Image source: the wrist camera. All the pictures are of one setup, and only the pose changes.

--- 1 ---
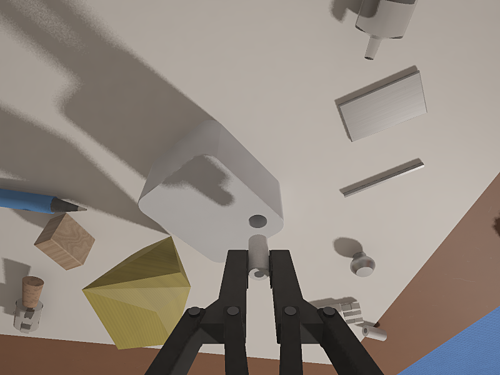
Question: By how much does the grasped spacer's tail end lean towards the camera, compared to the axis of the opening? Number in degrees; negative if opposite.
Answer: 0
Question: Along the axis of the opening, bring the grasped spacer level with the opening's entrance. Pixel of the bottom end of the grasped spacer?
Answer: (257, 221)
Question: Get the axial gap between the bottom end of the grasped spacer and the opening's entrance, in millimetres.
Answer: 15.3 mm

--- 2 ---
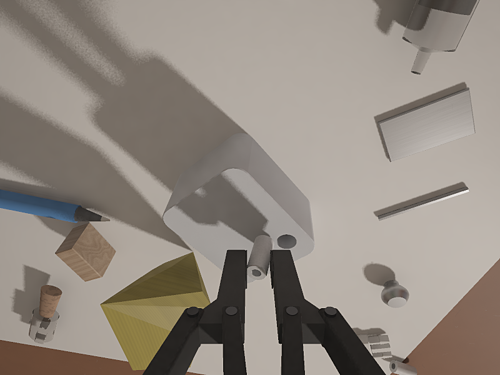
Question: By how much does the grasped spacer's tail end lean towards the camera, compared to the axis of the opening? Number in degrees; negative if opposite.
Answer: 1
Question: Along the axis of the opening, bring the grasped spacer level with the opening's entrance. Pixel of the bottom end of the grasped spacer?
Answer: (264, 241)
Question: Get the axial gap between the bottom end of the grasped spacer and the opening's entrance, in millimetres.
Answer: 1.0 mm

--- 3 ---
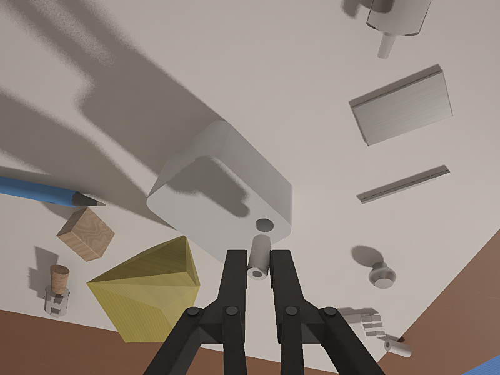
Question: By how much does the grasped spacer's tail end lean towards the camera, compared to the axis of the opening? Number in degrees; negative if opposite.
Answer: 0
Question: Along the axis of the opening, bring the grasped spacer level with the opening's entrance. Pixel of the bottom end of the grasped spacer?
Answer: (264, 227)
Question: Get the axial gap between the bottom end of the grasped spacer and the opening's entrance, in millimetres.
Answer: 10.7 mm

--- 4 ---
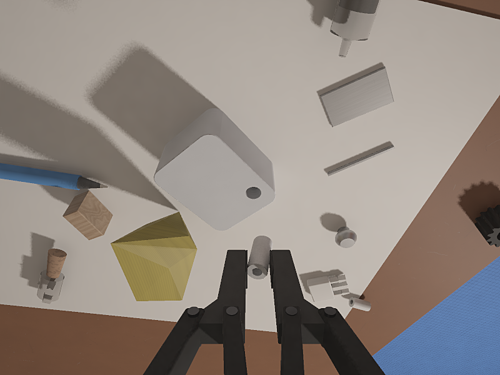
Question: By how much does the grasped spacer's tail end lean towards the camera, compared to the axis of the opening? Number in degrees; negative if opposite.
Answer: 8
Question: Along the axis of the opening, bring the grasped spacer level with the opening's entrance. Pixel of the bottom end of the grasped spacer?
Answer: (260, 181)
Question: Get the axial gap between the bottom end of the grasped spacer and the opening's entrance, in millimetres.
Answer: 56.0 mm

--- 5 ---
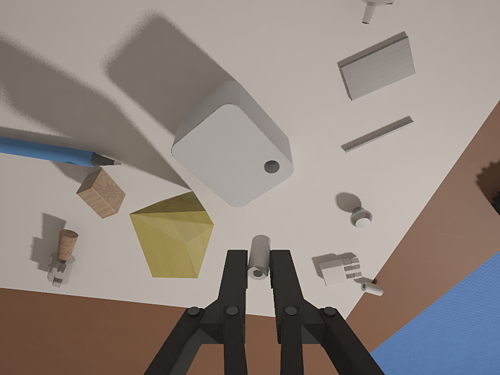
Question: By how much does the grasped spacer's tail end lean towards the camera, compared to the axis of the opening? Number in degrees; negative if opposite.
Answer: 3
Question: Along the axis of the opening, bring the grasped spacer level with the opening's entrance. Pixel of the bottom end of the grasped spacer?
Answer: (259, 172)
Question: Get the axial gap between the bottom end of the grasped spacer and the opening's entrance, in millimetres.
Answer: 64.3 mm

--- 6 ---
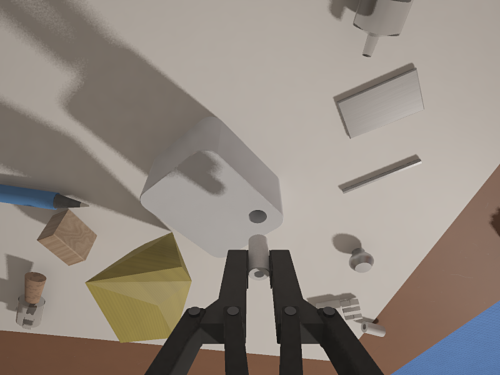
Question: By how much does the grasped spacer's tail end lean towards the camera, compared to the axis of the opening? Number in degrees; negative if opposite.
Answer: 0
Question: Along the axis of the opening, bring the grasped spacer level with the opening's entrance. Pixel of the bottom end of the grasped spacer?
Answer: (257, 216)
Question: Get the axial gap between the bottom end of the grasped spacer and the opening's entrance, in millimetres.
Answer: 19.5 mm

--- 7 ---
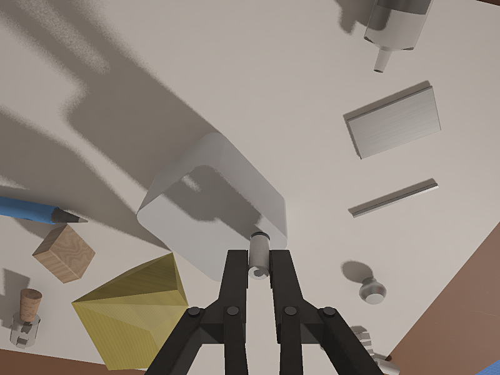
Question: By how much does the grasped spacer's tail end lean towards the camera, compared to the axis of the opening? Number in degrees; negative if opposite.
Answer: 0
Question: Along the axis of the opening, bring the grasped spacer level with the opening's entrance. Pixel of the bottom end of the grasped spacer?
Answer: (259, 239)
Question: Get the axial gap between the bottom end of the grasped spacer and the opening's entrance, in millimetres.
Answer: 2.5 mm

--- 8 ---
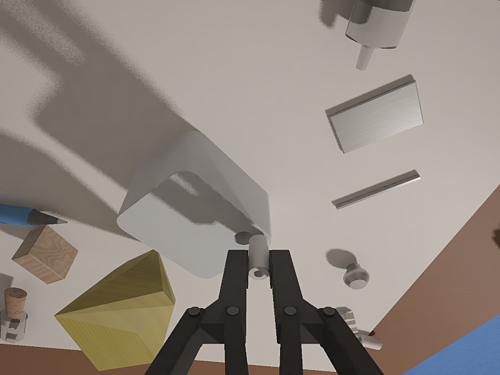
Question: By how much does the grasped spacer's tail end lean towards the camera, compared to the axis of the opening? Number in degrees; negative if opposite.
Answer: 3
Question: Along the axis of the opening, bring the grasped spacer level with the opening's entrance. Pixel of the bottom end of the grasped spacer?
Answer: (258, 238)
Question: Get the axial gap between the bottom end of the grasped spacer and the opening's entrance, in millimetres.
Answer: 2.0 mm
